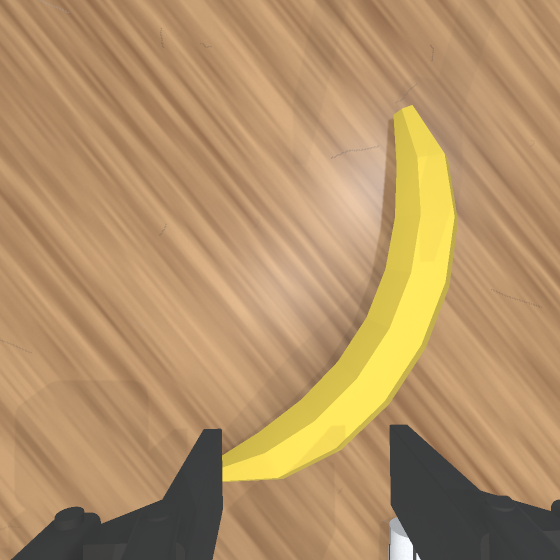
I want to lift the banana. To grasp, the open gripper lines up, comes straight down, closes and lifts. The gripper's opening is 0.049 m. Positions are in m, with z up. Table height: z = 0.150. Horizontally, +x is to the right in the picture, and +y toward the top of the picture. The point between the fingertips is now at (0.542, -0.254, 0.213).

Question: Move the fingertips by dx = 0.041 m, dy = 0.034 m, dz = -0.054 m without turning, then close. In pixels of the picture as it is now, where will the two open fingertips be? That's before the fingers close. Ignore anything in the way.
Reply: (333, 330) and (448, 328)

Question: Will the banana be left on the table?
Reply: No
